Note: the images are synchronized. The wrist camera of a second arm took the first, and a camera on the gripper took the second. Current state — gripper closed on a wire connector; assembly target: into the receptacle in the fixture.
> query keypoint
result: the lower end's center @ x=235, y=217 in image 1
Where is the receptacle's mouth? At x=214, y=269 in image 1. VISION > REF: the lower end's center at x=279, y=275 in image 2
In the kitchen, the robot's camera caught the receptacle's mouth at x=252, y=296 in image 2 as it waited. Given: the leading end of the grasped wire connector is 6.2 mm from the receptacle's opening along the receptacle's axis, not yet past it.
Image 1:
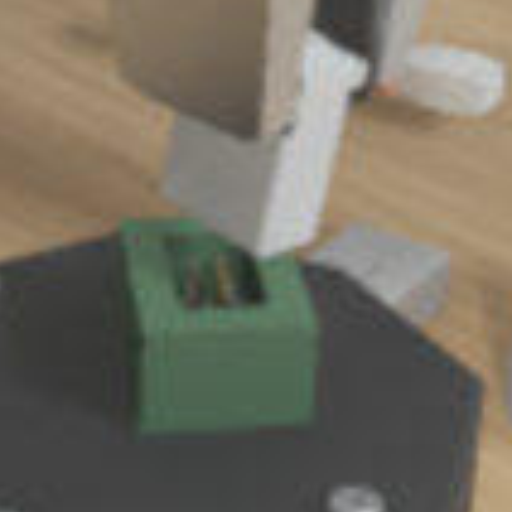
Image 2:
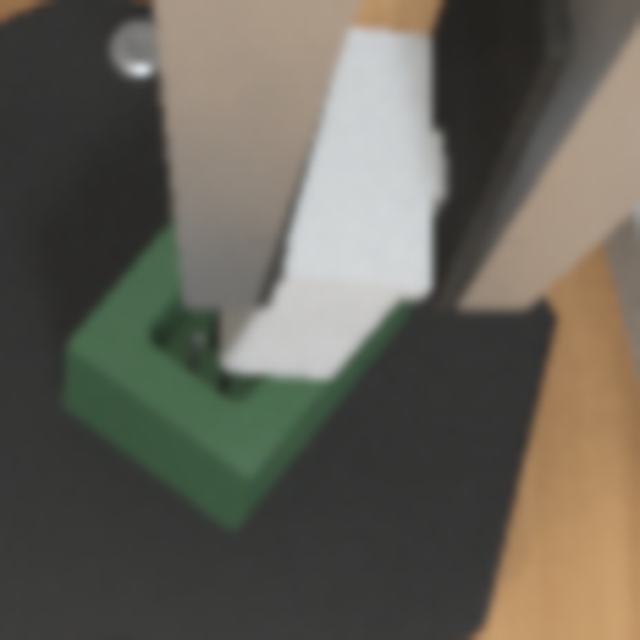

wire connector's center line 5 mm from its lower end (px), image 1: x=244, y=173
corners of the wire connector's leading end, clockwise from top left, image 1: x=154, y=193, x=212, y=178, x=315, y=241, x=259, y=259
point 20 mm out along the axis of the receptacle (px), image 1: x=222, y=93
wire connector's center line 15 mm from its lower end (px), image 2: x=337, y=187
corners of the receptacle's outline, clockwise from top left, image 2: x=265, y=188, x=363, y=256, x=239, y=408, x=141, y=337
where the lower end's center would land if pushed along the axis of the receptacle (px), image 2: x=268, y=314
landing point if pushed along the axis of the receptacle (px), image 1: x=232, y=271

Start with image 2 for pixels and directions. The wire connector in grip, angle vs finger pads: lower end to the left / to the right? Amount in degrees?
left, 7°

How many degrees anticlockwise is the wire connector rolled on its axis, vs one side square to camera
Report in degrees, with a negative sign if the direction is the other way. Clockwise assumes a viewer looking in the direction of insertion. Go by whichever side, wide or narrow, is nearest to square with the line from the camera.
31

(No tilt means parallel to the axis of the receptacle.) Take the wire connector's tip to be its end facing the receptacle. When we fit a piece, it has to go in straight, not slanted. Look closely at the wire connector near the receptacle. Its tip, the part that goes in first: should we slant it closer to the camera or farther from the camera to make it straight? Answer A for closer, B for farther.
A

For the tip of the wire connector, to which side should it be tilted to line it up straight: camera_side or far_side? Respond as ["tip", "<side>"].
["tip", "camera_side"]

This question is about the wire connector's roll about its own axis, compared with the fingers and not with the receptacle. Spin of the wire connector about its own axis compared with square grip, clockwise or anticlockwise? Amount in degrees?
clockwise, 2°

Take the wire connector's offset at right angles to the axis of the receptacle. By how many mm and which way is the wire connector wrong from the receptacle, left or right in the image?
1 mm right

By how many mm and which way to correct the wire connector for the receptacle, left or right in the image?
1 mm left

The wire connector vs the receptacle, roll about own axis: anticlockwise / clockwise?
anticlockwise

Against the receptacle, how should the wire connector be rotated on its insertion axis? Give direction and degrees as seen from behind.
Clockwise 37°

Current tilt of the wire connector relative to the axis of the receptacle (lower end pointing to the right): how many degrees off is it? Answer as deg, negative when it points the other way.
-8

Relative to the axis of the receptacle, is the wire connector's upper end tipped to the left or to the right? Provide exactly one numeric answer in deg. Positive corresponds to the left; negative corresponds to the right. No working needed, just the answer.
-8
